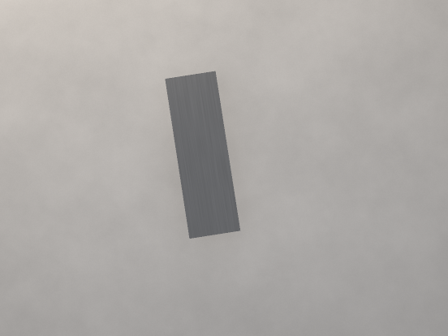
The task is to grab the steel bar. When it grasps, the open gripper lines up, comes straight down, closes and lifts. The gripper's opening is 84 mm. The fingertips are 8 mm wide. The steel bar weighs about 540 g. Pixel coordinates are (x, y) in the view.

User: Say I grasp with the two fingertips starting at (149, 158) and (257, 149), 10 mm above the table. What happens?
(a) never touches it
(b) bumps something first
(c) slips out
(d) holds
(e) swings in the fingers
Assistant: d
